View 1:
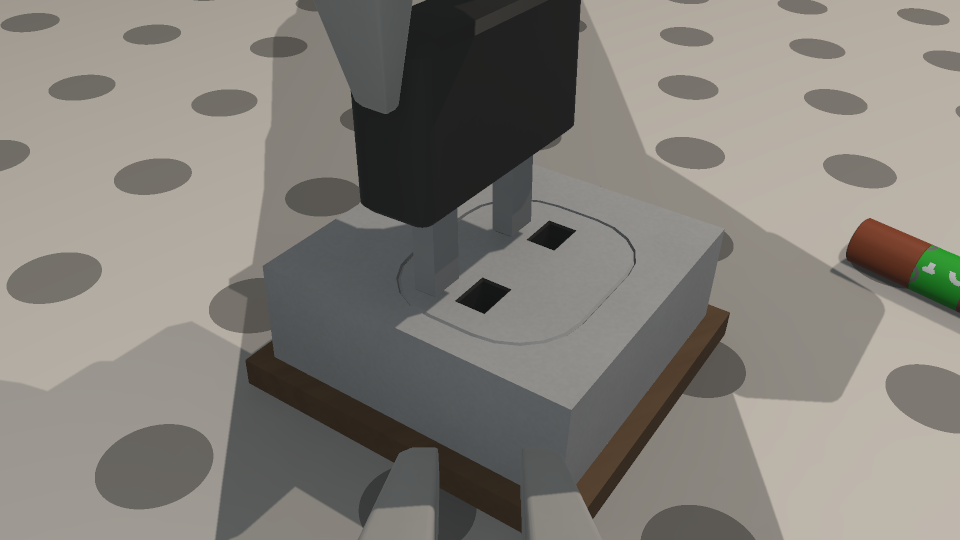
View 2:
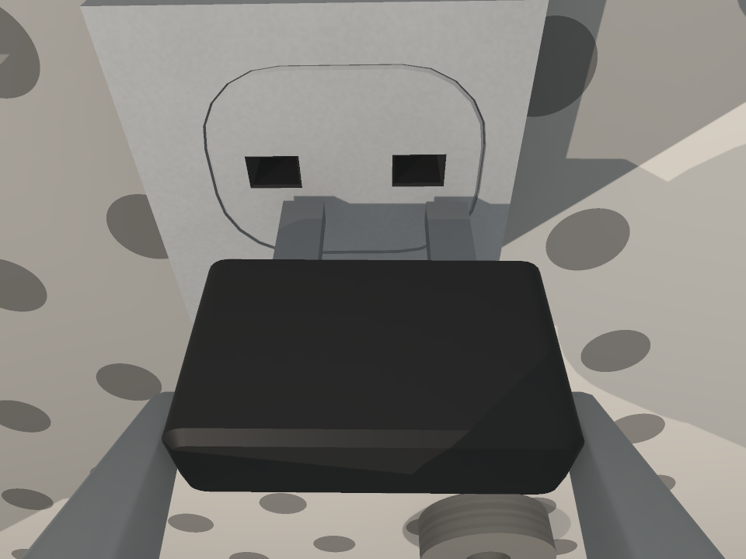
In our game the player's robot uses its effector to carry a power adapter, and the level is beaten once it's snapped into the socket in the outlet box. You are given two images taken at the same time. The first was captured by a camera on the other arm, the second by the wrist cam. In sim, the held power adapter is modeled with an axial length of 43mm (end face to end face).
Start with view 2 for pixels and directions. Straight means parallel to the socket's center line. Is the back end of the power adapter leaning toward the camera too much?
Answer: No
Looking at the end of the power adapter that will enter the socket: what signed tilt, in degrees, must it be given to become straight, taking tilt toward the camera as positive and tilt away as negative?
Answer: -3°
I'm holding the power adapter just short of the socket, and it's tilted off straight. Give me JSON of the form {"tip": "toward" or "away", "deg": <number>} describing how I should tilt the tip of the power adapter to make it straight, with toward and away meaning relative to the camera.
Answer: {"tip": "away", "deg": 3}
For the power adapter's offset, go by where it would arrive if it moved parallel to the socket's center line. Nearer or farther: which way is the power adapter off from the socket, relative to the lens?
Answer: Farther
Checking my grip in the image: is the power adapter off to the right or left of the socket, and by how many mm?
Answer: Right, 4.6 mm
